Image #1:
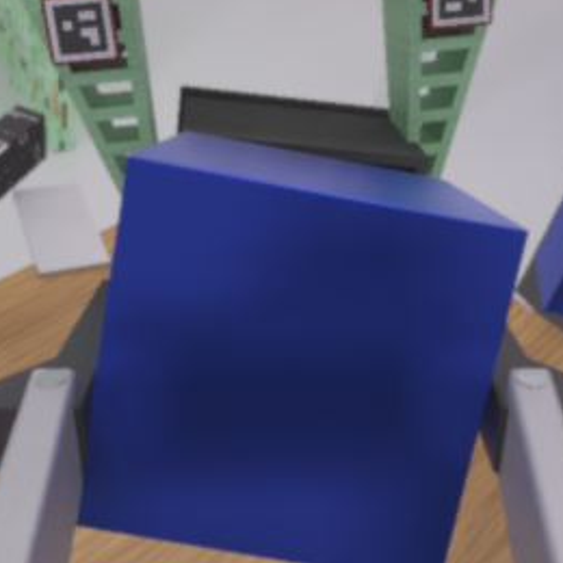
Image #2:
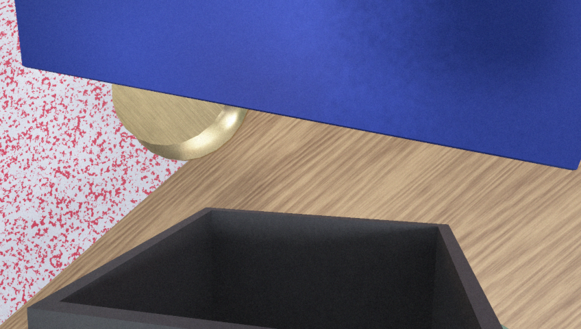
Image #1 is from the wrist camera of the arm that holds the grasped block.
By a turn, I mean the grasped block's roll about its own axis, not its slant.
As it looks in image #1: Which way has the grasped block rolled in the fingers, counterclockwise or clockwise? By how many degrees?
clockwise, 11 degrees
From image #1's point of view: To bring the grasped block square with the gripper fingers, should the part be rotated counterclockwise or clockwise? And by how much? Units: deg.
counterclockwise, 11 degrees
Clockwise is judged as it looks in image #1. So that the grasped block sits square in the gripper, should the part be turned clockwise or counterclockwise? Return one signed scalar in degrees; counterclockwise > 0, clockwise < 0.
+11
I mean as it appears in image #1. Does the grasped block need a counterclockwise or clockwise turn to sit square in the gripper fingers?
counterclockwise
